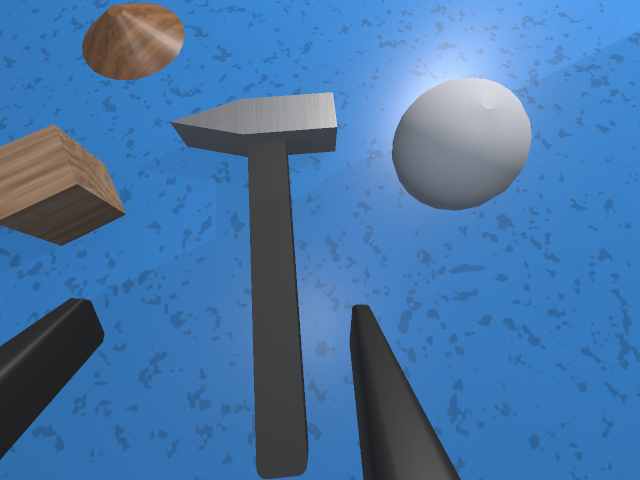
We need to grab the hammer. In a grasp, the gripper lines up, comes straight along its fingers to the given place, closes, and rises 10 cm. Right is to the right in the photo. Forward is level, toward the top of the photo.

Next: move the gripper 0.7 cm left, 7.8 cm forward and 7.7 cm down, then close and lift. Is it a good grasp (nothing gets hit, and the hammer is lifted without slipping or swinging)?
Yes

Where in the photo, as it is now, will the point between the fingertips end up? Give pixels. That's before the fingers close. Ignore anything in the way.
(263, 187)

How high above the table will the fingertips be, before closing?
1.2 cm

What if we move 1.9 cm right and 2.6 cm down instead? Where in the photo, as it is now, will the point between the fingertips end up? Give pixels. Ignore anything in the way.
(300, 323)
